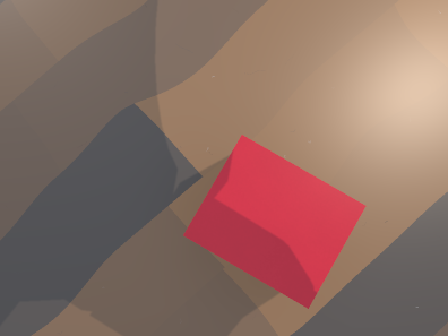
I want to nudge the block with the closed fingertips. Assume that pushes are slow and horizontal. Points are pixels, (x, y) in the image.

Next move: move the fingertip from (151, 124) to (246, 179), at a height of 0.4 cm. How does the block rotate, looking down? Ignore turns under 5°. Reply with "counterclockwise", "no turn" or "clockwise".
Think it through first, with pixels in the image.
In the image, it goes mostly right.
The center of mass is at (266, 220). Projected to the push's height, it's at (260, 220).
The push's line passes above the center of mass.
Pushing right, above the center of mass, turns it clockwise.
Answer: clockwise
